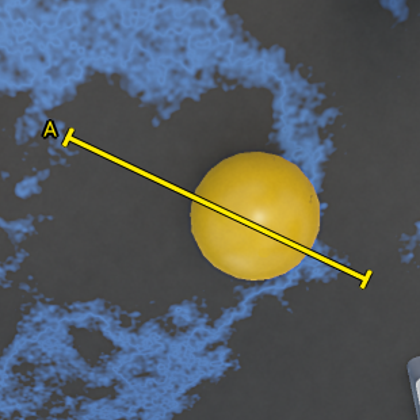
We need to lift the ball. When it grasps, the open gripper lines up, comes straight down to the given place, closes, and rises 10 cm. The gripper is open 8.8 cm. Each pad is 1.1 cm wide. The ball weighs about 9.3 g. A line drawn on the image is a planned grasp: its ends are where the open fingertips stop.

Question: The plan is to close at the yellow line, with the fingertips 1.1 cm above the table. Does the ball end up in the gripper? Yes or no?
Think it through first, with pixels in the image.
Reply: Open fingertips: (68, 137) and (366, 279)
Way in: clear.
The fingers overlap it by 2.0 cm from their tips.
Width at the pads: 3.0 cm
Once gripped, the pads press on it head-on.
Weight: about 9.3 g
Center of mass: (254, 216), 0.5 cm horizontally from the middle of where it's gripped
The pads can hold that.
Answer: Yes
